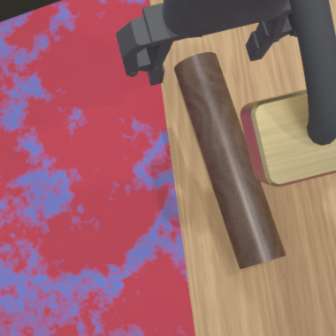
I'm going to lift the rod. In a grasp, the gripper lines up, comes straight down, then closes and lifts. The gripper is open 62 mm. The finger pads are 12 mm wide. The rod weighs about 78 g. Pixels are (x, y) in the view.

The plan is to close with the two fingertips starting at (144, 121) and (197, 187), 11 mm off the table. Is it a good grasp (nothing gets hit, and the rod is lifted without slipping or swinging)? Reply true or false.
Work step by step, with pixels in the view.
Way in: clear.
Between the pads: nothing. They close 4 mm to the side of it.
Answer: false
